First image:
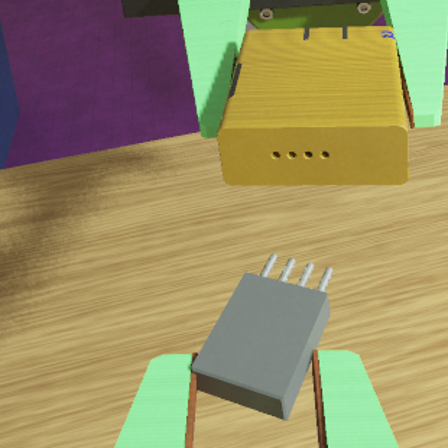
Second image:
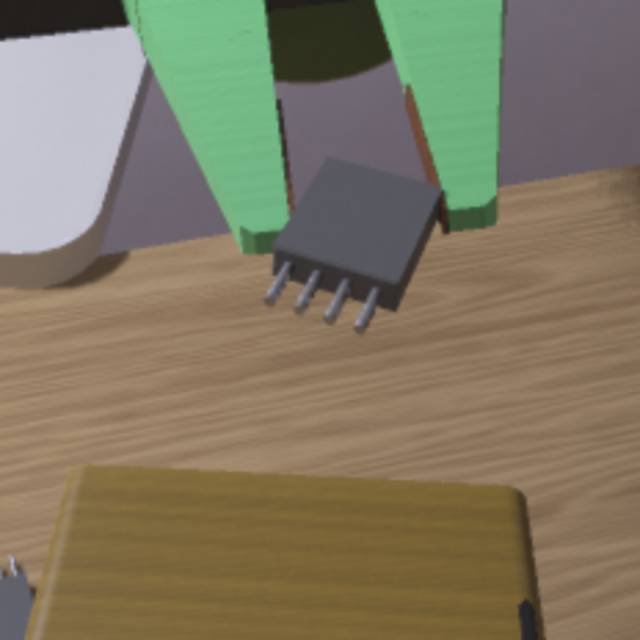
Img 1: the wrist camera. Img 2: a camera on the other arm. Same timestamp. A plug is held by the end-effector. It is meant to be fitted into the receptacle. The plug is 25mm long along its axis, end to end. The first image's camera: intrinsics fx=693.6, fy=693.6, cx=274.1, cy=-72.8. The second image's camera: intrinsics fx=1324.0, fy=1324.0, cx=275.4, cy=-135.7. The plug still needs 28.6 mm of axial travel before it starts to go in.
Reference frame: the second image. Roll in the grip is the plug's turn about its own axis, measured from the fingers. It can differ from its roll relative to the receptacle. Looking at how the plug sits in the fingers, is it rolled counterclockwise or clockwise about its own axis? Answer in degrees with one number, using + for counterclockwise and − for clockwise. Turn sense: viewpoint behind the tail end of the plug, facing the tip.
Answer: 8
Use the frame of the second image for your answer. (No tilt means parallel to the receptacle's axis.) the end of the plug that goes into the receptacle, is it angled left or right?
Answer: left
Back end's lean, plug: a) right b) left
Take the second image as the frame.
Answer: a
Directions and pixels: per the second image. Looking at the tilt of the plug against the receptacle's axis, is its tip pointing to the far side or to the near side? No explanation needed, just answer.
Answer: Far side
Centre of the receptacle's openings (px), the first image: [300, 155]
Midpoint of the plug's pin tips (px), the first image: [301, 263]
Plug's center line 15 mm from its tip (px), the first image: [266, 335]
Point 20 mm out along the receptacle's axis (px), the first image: [293, 226]
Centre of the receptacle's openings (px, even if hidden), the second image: [324, 538]
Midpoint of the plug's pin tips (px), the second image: [313, 315]
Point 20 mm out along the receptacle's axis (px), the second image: [330, 375]
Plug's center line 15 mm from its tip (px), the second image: [357, 233]
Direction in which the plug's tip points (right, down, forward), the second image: [-0.37, 0.36, -0.86]
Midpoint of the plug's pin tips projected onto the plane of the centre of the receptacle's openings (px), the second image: [301, 535]
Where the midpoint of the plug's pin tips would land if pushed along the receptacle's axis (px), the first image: [309, 154]
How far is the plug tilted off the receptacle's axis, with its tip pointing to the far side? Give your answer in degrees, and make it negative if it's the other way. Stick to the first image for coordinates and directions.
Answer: -1
